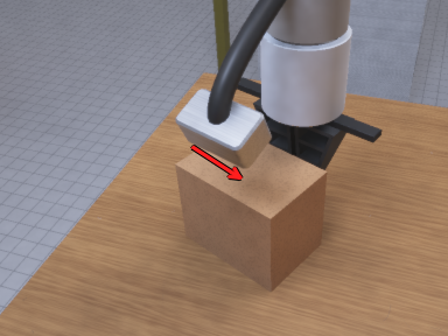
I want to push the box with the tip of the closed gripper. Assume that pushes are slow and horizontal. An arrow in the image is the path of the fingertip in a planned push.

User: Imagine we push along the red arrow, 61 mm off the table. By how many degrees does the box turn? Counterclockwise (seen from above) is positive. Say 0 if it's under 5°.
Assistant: 0
